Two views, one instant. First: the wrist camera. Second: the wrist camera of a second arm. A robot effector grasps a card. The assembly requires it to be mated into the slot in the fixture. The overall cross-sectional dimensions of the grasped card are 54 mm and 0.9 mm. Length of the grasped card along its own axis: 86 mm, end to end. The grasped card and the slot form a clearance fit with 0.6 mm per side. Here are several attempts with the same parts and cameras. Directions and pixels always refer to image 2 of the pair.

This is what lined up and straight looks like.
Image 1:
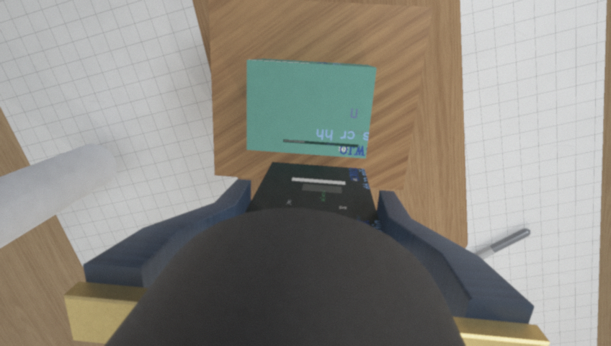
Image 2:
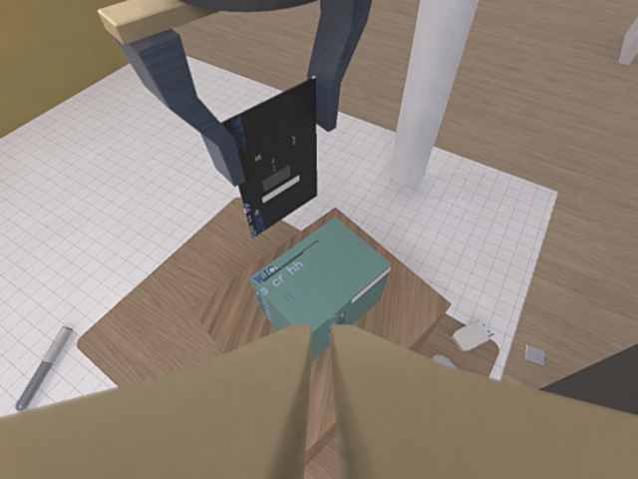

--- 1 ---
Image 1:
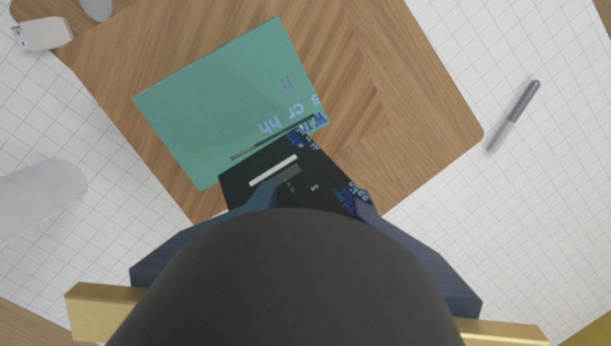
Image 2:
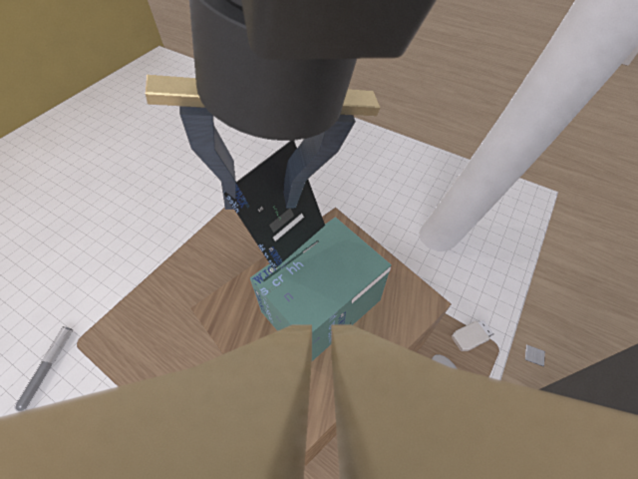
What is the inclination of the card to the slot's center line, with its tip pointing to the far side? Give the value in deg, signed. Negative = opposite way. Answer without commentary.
-3

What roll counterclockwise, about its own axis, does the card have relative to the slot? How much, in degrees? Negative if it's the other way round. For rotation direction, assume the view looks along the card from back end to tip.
0

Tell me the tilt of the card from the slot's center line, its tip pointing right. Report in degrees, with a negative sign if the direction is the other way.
+13

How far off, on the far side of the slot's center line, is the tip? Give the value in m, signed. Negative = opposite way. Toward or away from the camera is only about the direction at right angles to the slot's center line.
+0.0063

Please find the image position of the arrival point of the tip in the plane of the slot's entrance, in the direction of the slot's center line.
(300, 252)

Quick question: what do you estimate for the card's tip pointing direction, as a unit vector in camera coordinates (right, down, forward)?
[0.23, 0.58, 0.78]

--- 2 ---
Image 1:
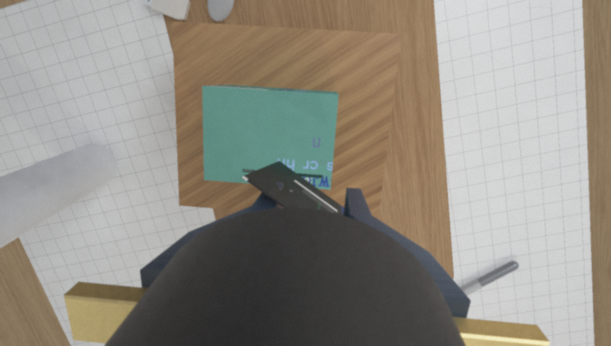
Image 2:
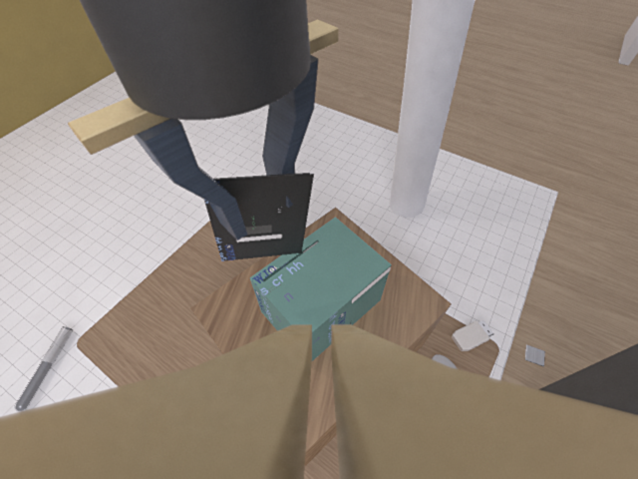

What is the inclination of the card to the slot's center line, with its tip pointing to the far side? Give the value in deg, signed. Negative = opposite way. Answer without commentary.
+7

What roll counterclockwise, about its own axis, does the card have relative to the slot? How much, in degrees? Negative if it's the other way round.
-31

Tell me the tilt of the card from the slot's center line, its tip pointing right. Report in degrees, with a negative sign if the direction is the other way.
-5

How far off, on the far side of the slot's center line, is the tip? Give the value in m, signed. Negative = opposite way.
-0.0130

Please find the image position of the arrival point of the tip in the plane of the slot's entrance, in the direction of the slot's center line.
(268, 279)

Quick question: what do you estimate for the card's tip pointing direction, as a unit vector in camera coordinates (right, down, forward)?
[-0.12, 0.48, 0.87]

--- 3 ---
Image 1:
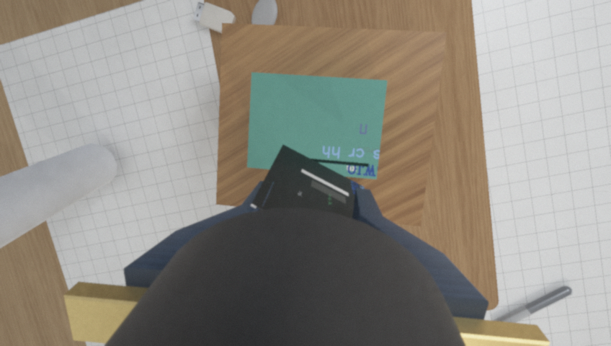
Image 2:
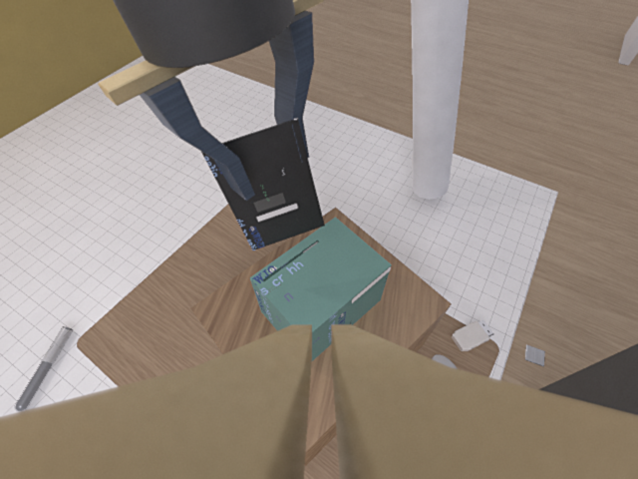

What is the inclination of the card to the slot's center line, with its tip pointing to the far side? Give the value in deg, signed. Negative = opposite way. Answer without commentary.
-7

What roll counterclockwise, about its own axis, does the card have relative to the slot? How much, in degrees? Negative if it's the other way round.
-24

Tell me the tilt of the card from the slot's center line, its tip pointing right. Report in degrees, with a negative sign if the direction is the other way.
+9

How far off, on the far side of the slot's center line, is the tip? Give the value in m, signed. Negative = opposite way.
-0.0006

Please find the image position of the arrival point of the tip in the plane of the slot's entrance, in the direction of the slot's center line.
(292, 260)

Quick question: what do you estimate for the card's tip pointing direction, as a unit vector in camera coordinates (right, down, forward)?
[0.17, 0.63, 0.75]

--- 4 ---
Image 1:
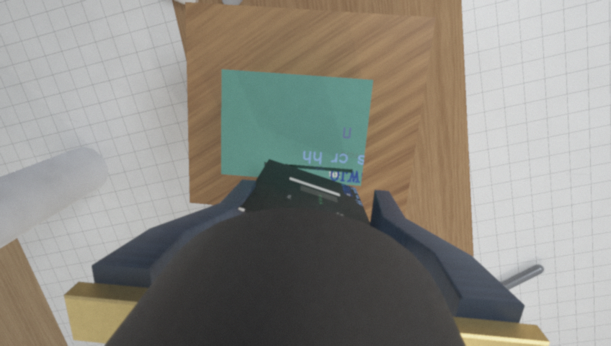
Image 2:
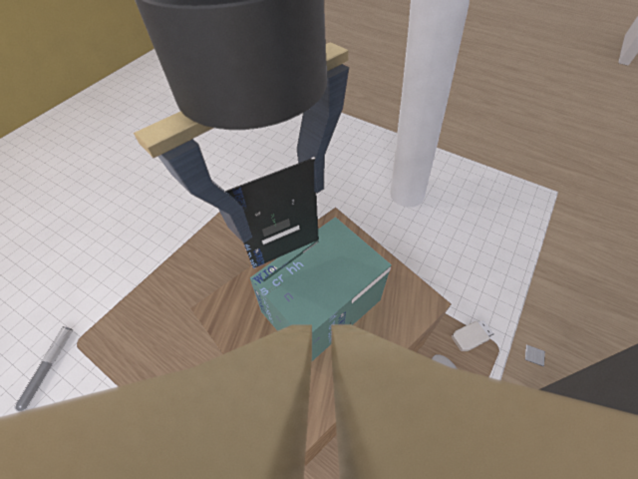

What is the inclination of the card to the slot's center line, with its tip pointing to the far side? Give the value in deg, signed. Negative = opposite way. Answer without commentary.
+2

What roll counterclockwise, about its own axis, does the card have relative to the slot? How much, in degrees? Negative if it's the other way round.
-15

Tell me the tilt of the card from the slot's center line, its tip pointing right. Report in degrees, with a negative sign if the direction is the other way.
+1

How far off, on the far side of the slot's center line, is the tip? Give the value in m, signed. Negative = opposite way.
-0.0011

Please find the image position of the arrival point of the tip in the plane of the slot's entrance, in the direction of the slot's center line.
(287, 261)

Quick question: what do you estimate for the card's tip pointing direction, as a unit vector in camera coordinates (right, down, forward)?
[0.02, 0.54, 0.84]
